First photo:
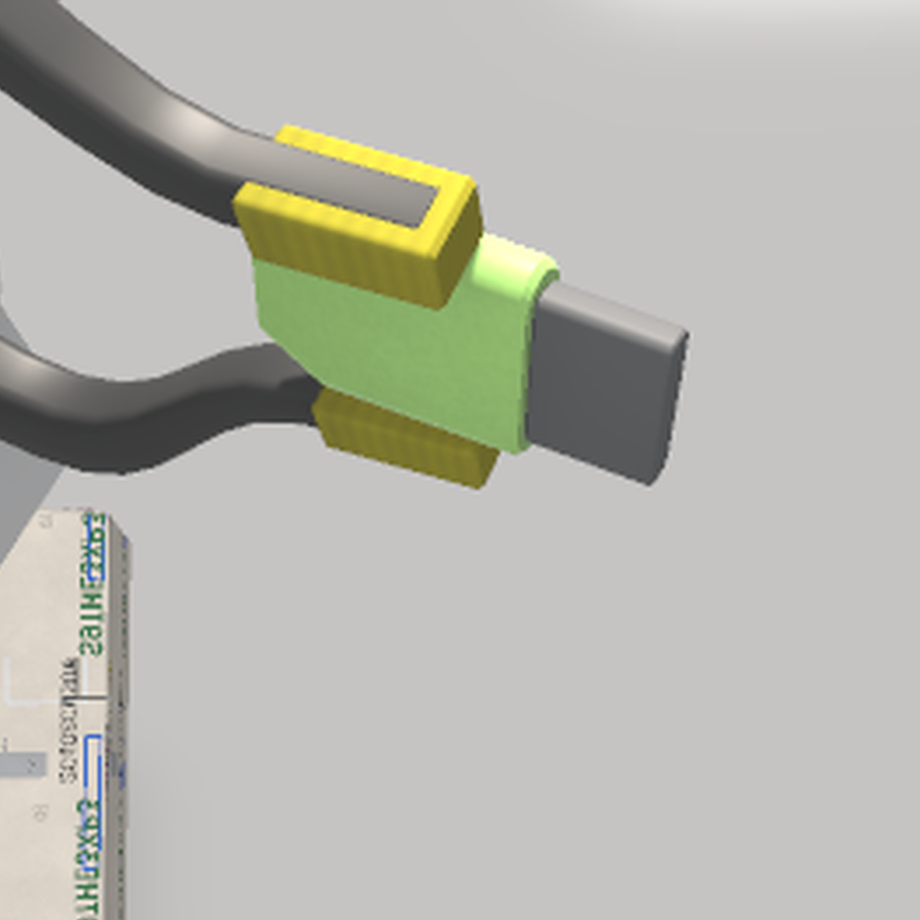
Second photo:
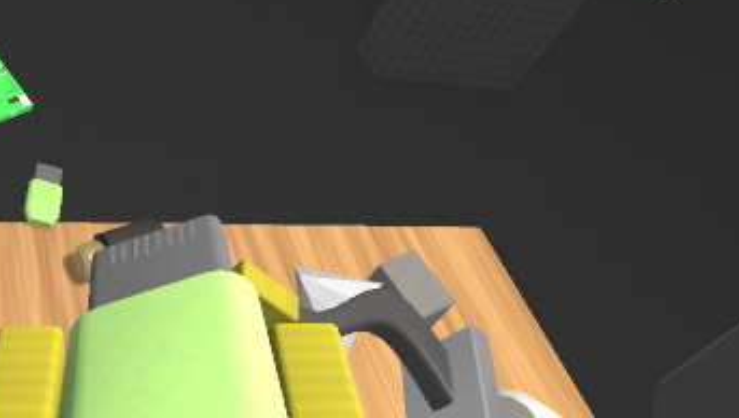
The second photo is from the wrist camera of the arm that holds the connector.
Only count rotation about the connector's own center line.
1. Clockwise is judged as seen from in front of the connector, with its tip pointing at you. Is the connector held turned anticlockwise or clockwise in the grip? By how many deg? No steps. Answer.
Clockwise, 17.5°
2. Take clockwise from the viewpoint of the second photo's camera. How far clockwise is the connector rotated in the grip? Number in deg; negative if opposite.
-17.5
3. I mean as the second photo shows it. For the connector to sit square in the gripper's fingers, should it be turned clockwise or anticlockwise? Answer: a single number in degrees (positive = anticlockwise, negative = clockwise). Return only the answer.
-17.5
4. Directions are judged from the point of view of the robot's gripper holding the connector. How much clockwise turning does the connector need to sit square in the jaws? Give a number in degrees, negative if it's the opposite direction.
+17.5
